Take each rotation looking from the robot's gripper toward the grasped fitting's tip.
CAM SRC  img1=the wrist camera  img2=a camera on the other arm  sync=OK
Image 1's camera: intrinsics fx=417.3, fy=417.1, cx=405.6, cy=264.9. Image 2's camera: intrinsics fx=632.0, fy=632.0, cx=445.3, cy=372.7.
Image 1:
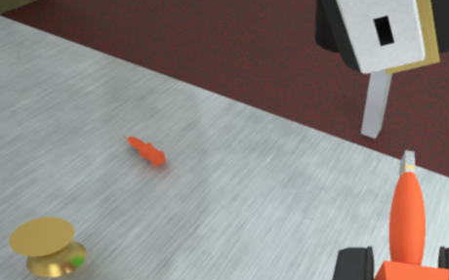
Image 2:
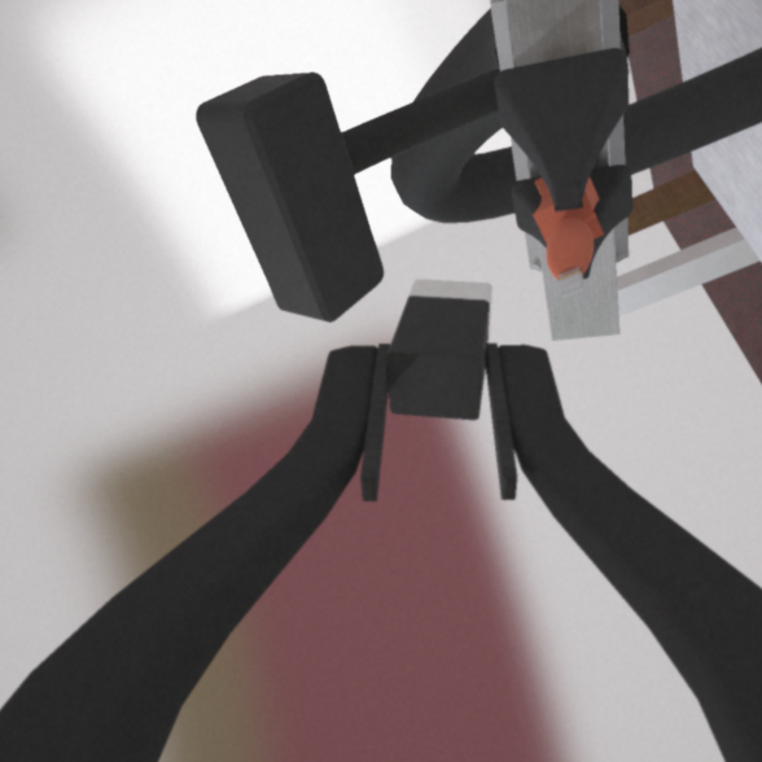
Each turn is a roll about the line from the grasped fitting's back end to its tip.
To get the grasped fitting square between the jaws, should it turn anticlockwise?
Yes

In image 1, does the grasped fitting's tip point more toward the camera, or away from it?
Away
